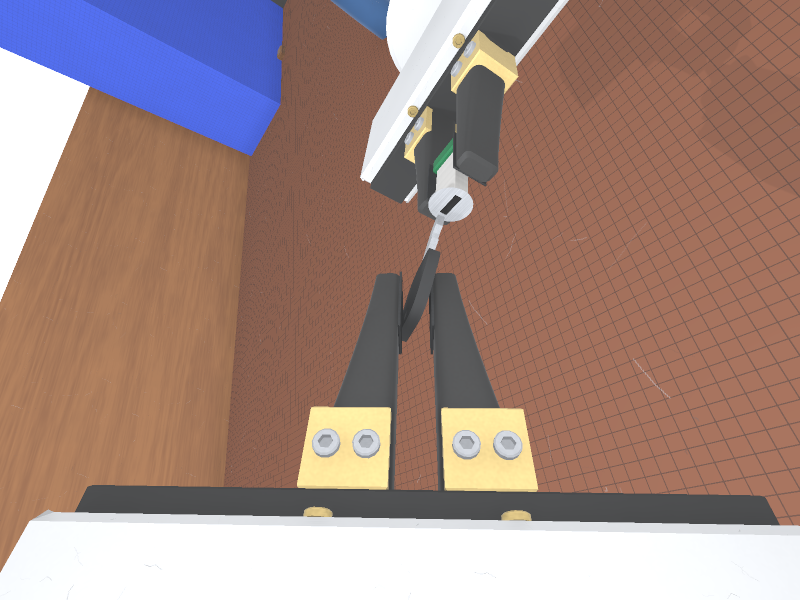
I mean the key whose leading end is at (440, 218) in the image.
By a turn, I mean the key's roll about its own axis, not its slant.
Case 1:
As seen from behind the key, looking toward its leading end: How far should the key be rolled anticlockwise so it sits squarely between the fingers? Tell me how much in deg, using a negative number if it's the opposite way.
16
